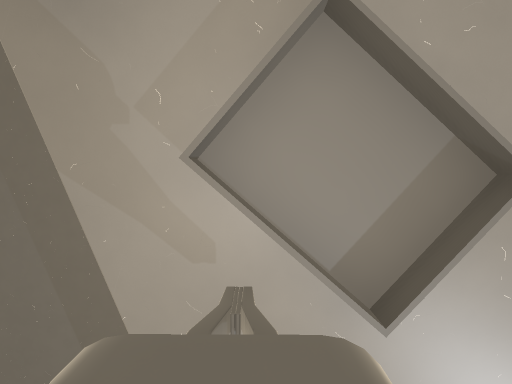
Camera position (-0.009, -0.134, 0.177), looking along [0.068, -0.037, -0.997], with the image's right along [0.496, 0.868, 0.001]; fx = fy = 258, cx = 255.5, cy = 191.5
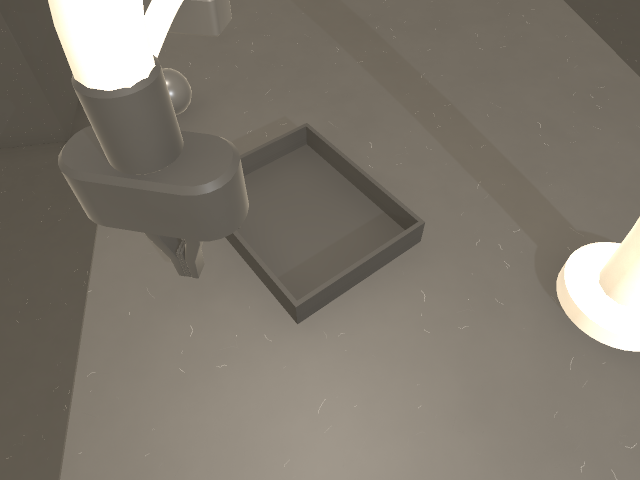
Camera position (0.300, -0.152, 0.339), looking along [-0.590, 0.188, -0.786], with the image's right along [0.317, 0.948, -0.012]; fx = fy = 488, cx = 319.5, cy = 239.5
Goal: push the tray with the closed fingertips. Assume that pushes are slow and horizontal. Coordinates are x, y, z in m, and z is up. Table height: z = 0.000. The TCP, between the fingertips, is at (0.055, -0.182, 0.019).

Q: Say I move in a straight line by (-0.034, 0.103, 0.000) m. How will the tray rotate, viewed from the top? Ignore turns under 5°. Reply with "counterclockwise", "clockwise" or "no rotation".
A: no rotation
